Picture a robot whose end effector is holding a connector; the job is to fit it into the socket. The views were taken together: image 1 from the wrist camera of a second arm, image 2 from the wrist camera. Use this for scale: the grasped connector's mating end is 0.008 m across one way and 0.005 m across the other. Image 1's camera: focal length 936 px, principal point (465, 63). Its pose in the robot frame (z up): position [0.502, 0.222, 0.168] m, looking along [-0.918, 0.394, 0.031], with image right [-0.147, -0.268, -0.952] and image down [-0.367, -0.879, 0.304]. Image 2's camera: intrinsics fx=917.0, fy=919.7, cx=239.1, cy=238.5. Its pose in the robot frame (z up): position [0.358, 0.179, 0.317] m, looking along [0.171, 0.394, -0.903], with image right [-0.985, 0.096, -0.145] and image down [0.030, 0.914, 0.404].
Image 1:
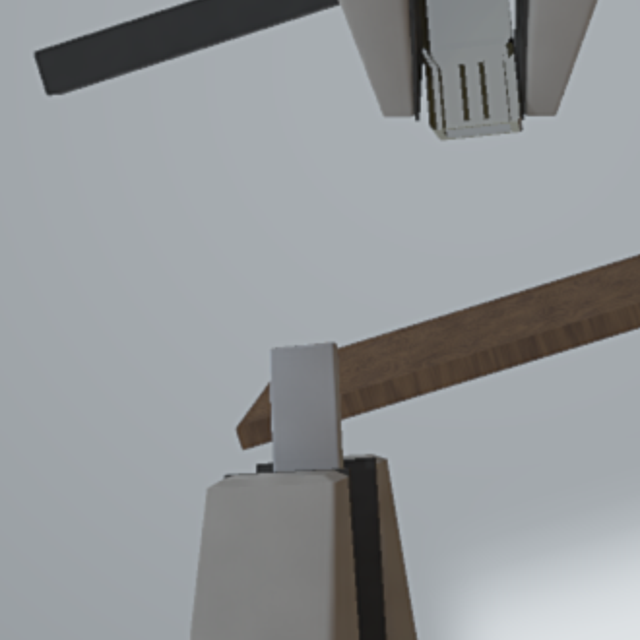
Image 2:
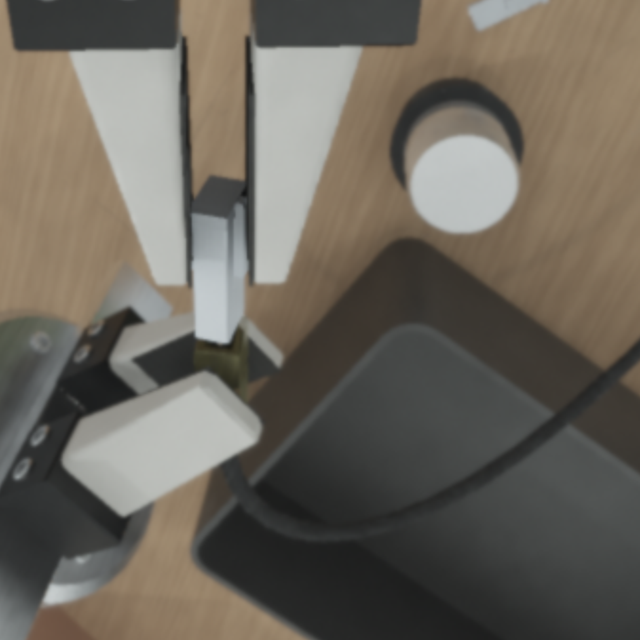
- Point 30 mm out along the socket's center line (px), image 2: (218, 194)
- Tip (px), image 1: (303, 344)
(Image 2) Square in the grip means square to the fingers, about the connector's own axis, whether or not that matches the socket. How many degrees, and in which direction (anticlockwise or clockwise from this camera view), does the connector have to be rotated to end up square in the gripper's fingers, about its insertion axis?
19.1°, anticlockwise
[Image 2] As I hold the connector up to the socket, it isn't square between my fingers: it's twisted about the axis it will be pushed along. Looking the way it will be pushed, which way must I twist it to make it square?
Counterclockwise
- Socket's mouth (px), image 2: (221, 332)
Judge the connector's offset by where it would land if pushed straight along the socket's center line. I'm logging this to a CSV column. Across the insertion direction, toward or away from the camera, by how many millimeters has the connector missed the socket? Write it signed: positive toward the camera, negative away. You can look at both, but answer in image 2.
25
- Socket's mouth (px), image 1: (477, 131)
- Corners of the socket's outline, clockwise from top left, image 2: (211, 316), (239, 319), (232, 349), (202, 346)
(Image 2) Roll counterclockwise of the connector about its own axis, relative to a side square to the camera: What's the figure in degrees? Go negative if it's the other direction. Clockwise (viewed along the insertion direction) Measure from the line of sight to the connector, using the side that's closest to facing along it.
-19.2
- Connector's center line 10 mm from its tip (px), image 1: (307, 429)
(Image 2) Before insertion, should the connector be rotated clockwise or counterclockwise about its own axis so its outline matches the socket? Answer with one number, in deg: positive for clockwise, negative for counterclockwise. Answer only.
-8.5
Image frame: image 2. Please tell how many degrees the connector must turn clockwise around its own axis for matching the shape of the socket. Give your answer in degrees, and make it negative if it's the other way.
-8.5
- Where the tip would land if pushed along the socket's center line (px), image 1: (296, 157)
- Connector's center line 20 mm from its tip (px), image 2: (218, 209)
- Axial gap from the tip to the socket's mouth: 24 mm
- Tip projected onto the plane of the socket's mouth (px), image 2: (222, 436)
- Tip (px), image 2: (220, 324)
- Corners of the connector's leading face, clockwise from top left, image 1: (268, 348), (274, 347), (337, 341), (333, 342)
